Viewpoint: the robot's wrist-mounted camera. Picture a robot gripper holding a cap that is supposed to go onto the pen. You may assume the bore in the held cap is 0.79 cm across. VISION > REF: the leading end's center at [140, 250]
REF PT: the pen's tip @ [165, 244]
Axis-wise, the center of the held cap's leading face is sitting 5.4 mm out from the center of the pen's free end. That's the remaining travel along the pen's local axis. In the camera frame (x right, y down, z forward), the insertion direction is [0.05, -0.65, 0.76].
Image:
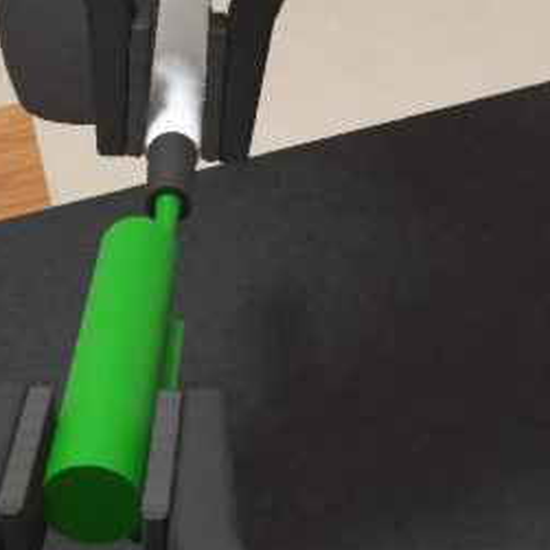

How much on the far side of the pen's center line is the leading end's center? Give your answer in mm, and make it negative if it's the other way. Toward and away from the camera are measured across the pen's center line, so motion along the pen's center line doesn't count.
-3
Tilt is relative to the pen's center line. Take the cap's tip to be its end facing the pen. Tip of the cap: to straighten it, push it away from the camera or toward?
Toward
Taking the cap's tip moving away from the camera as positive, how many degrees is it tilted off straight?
7°
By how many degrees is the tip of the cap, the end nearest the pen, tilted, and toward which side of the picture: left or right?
2° to the right
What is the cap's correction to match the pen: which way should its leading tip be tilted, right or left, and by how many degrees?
Left, 2 degrees
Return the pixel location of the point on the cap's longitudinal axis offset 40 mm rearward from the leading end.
[101, 450]
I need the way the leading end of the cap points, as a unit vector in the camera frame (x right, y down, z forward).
[0.09, -0.56, 0.82]
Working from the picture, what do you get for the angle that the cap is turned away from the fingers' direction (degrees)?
0°
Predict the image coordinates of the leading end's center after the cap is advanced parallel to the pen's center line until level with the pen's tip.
[142, 225]
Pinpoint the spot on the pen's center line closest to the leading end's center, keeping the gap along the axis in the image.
[163, 269]
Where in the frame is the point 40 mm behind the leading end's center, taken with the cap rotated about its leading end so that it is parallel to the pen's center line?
[115, 484]
